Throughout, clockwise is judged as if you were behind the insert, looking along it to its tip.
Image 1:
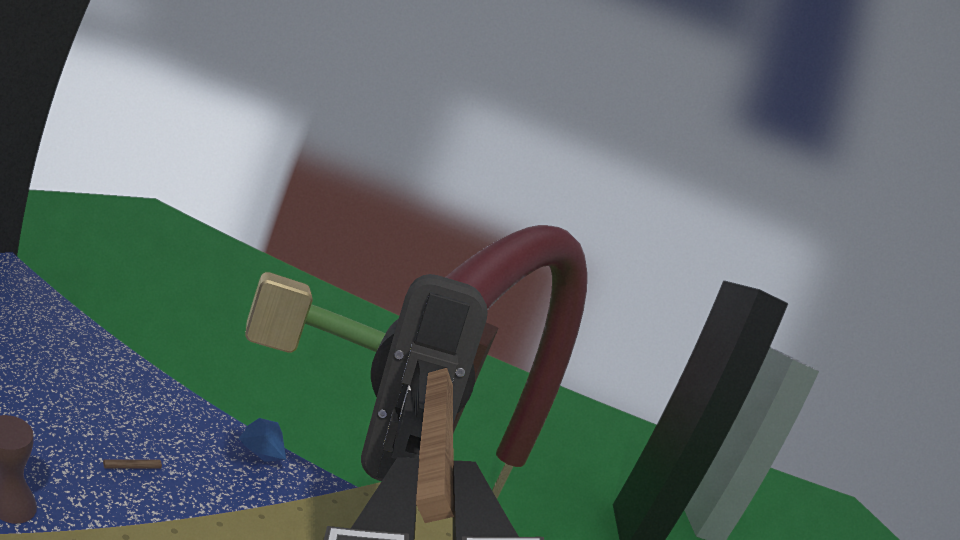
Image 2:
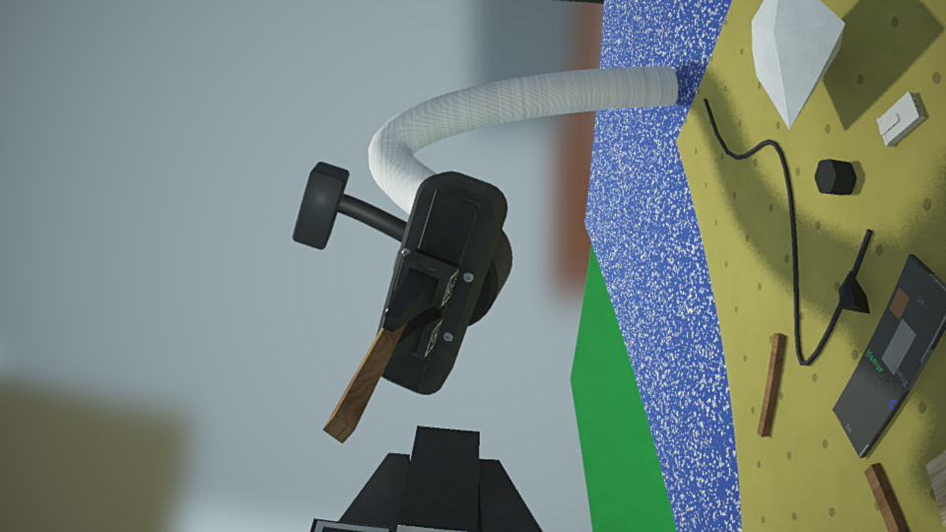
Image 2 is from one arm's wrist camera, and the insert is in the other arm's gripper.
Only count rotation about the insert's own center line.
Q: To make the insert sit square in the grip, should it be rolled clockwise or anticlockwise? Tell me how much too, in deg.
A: 21 degrees clockwise

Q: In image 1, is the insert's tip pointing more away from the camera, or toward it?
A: Away
